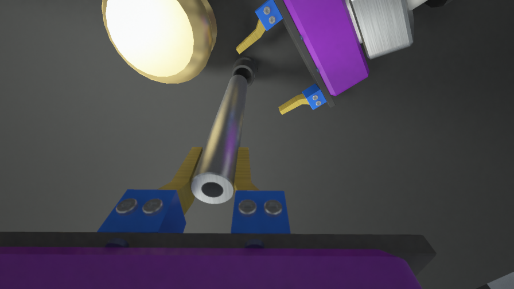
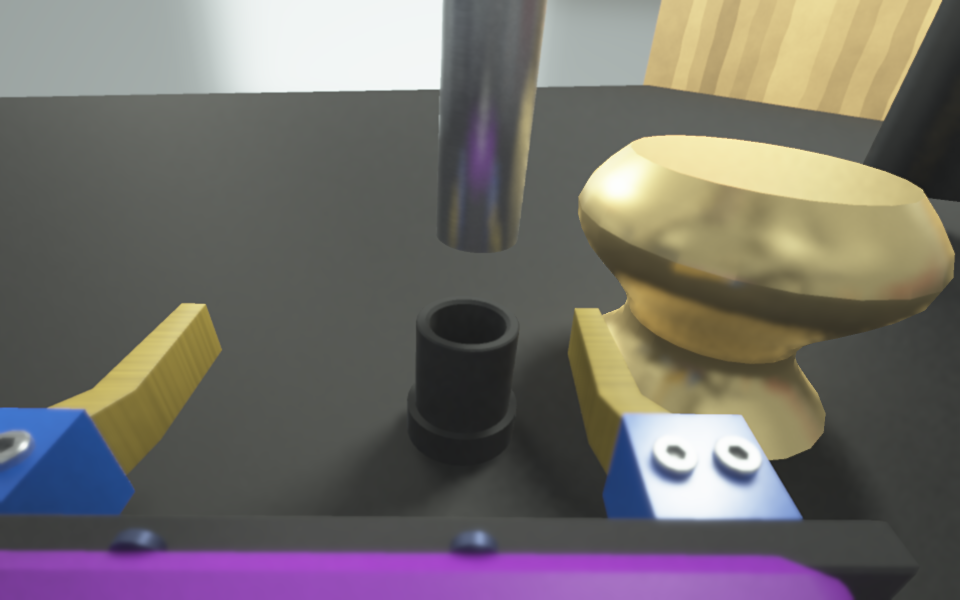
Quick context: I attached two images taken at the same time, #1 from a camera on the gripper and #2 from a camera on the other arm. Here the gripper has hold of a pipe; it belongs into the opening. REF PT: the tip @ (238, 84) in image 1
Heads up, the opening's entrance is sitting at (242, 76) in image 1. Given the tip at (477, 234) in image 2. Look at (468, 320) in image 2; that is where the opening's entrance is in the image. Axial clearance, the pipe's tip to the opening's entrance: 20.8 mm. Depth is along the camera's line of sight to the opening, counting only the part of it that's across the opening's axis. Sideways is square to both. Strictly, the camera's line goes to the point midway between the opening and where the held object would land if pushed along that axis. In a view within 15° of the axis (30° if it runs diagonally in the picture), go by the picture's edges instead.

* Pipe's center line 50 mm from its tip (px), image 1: (233, 103)
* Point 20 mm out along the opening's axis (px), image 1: (240, 83)
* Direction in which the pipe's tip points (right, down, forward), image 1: [0.00, -0.56, 0.83]
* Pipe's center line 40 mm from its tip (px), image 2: (492, 26)
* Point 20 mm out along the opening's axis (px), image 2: (474, 241)
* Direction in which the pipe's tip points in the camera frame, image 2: [-0.07, 0.84, 0.53]
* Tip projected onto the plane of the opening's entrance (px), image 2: (470, 315)
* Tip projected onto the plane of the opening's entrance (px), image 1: (240, 77)

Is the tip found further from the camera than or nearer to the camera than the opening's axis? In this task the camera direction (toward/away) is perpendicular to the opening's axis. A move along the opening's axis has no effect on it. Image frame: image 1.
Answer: Further

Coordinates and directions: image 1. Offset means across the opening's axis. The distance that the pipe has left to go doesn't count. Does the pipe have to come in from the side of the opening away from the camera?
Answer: Yes

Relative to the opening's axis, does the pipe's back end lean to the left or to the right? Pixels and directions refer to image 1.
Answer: Right

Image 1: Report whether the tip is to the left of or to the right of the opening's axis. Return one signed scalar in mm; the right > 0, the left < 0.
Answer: -1.6

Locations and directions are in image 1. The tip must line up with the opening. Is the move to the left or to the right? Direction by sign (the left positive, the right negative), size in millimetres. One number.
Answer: -1.6

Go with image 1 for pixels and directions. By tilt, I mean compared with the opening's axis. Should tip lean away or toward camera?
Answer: toward

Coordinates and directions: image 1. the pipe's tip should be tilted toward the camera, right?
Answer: yes
